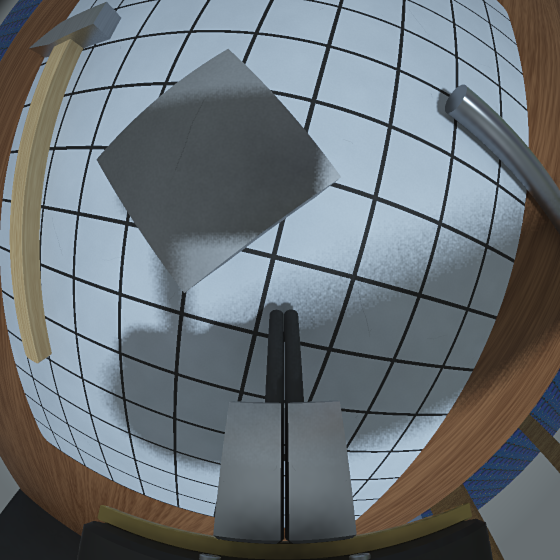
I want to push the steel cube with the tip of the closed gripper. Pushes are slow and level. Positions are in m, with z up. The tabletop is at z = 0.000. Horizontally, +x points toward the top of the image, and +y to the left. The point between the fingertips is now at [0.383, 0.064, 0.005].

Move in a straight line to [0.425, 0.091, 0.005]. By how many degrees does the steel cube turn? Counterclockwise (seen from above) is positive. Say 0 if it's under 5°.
-18

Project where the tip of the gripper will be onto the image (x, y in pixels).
[224, 233]

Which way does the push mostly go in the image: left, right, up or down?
up

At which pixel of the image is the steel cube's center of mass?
[222, 175]

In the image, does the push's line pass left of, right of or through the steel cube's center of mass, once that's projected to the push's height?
Left of it
